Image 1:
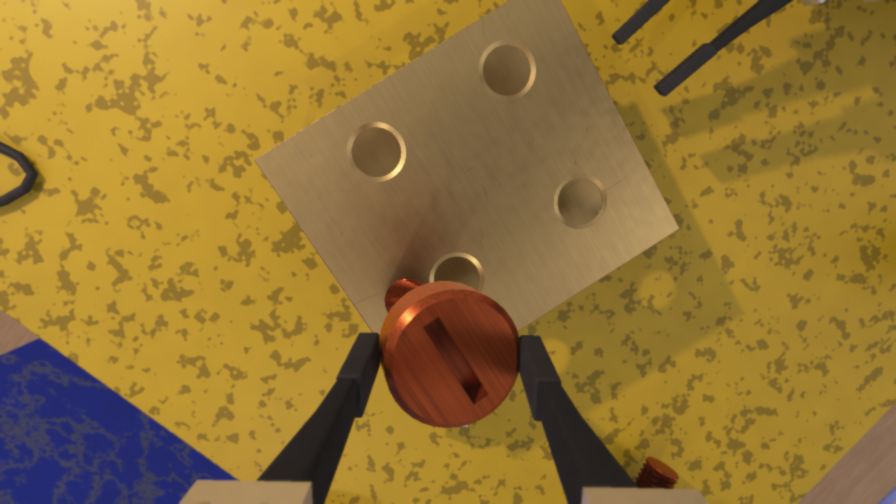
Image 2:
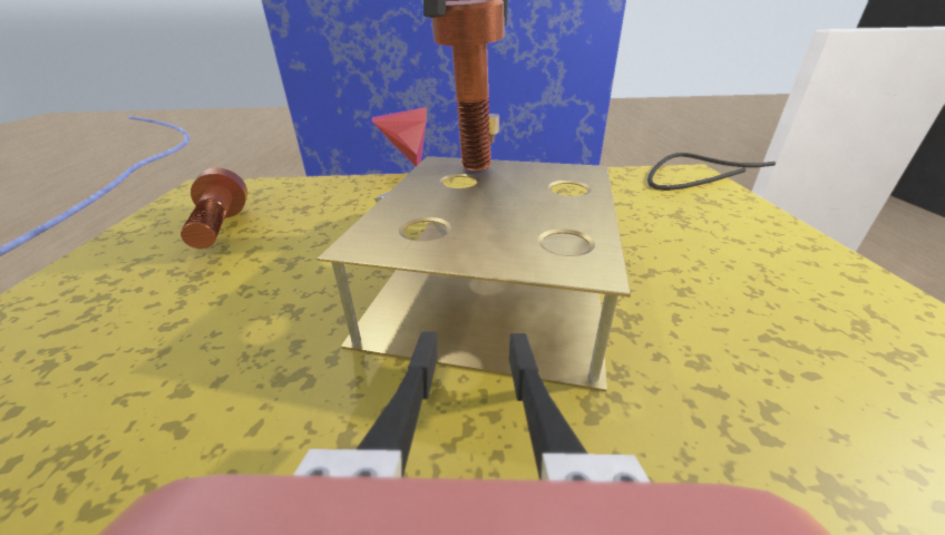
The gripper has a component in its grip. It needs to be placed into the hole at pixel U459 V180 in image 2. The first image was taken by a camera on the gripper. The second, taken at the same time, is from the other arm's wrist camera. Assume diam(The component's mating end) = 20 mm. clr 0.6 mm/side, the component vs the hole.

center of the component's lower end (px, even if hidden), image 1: [406, 299]
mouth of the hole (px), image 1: [457, 279]
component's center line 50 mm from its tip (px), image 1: [427, 325]
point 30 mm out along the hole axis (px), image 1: [466, 295]
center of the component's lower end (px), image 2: [476, 164]
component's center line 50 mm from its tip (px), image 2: [471, 84]
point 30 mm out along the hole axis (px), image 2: [458, 130]
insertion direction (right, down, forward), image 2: [0.02, 0.84, 0.54]
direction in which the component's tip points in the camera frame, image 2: [0.06, 0.76, 0.64]
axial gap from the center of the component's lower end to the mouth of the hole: 2.6 mm
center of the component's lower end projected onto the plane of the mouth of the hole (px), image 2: [476, 168]
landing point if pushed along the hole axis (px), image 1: [406, 298]
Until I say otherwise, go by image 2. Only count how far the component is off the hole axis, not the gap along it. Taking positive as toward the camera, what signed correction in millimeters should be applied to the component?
+21.9 mm
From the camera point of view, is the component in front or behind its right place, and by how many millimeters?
Behind, 21.9 mm
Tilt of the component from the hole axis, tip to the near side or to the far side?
far side
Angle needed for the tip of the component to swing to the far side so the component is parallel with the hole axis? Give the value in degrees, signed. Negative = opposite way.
-7
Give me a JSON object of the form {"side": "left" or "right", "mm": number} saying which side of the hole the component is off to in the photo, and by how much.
{"side": "right", "mm": 10.8}
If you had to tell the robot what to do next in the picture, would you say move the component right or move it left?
I'd say move it left.
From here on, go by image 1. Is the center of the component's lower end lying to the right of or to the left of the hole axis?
left
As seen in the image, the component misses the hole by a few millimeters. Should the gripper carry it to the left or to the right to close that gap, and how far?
To the right, 23.0 mm
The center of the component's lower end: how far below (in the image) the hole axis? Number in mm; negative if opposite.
8.1
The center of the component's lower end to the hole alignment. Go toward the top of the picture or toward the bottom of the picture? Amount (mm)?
up, 8.1 mm
